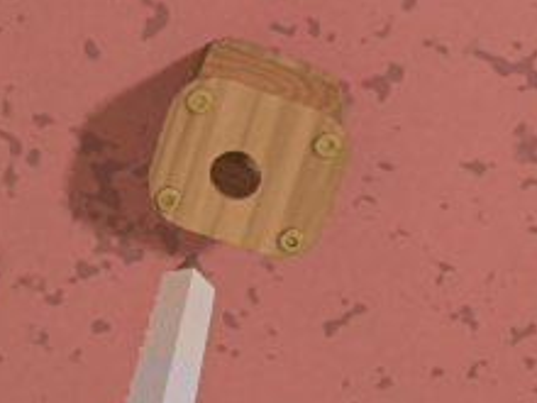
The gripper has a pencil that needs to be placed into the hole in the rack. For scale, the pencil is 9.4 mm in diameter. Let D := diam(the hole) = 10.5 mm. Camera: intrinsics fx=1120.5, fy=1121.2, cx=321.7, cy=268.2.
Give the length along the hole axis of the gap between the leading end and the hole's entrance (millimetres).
44.4 mm

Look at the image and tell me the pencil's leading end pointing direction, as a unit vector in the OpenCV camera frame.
[-0.01, -0.42, 0.91]

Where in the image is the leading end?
(193, 256)

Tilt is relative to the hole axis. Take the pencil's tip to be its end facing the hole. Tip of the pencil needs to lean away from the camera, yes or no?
Yes

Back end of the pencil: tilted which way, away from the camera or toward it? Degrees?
Away from the camera, 1.9°

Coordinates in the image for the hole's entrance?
(235, 175)

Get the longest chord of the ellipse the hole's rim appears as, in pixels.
52 px

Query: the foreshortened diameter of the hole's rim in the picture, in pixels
49 px

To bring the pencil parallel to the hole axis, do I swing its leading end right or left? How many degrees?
Right, 0.9°

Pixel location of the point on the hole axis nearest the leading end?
(215, 260)

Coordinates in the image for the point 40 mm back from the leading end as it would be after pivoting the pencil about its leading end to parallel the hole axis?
(161, 373)

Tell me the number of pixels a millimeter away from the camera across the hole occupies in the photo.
4.8

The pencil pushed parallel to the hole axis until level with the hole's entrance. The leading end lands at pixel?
(217, 172)

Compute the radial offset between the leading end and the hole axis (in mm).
3.6 mm
